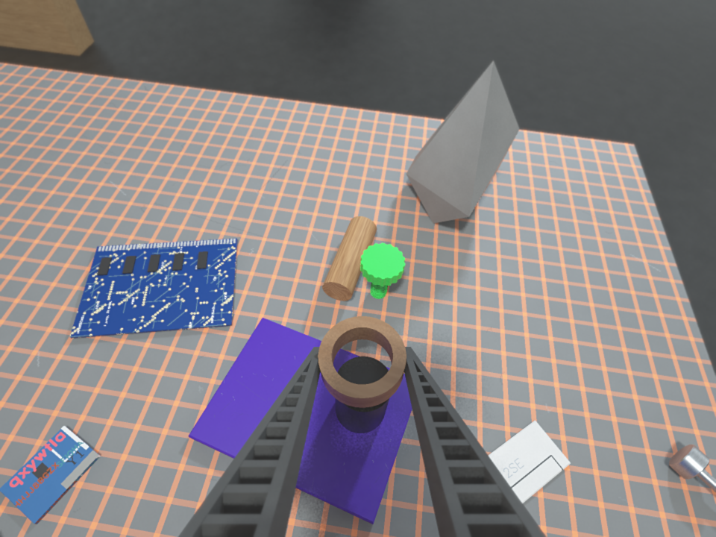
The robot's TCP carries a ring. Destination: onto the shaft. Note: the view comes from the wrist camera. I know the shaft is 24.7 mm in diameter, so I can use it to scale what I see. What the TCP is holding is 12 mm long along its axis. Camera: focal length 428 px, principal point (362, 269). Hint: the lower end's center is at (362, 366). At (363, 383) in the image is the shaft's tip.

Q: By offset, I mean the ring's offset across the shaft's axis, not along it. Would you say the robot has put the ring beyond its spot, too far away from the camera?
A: Yes
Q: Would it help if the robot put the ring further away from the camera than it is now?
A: No
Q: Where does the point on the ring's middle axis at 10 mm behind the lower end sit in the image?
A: (362, 356)
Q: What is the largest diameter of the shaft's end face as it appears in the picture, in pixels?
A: 58 px
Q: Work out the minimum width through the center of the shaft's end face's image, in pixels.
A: 55 px
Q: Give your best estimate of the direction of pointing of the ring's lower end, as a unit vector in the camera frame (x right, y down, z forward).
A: [0.00, 0.58, 0.81]
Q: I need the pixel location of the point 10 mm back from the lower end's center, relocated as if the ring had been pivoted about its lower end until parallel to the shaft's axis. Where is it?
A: (363, 356)
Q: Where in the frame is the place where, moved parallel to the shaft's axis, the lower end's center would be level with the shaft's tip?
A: (361, 369)
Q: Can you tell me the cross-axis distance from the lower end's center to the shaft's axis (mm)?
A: 6 mm
